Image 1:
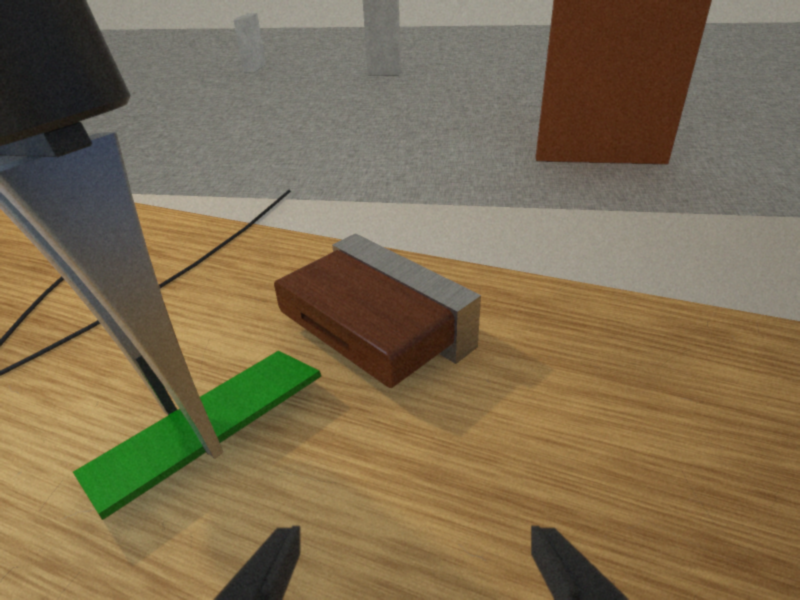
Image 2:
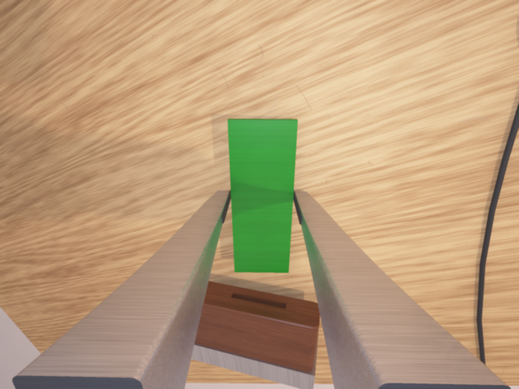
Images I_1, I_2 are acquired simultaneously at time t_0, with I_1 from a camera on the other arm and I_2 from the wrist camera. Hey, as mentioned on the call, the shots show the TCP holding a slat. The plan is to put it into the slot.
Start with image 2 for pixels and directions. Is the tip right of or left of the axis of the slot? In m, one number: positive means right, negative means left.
0.0019

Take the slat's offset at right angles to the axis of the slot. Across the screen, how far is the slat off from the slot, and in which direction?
1.9 mm to the right
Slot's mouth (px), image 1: (323, 330)
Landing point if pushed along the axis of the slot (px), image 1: (326, 345)
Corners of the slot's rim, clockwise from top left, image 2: (233, 292), (286, 303), (285, 308), (230, 297)

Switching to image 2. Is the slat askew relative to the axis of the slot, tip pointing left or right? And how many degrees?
0 degrees
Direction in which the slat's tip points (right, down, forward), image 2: [0.00, 0.90, 0.43]
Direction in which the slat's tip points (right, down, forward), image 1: [0.71, -0.44, 0.56]
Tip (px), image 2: (261, 271)
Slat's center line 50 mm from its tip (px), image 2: (262, 202)
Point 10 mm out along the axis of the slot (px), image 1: (306, 340)

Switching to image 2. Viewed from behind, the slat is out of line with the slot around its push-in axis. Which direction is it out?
Counterclockwise
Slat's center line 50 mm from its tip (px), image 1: (201, 423)
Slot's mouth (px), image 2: (258, 300)
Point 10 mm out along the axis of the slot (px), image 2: (258, 288)
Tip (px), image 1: (299, 362)
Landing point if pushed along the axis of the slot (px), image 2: (261, 290)

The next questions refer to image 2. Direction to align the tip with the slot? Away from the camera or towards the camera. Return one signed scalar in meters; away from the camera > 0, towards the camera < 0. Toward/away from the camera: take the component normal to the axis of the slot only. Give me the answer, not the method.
-0.0089

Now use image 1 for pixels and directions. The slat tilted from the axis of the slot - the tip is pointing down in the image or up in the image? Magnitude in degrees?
0 degrees

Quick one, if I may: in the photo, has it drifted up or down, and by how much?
Down, 6.8 mm
